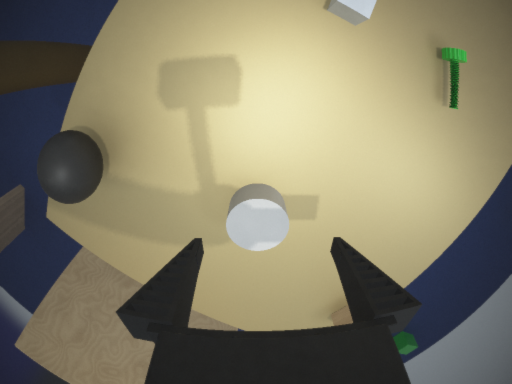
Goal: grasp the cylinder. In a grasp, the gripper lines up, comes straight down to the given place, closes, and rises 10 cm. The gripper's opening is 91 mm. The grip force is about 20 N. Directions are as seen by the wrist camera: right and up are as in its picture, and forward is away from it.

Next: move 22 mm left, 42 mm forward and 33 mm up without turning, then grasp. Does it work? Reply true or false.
false

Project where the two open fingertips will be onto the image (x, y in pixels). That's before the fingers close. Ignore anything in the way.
[189, 197] and [293, 197]

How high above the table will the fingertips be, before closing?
29 mm

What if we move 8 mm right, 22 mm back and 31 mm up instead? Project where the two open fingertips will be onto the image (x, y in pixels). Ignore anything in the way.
[206, 202] and [355, 201]

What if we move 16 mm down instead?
[203, 267] and [330, 266]

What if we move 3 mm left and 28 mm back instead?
[187, 255] and [341, 254]

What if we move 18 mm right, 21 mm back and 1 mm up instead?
[223, 252] and [366, 248]
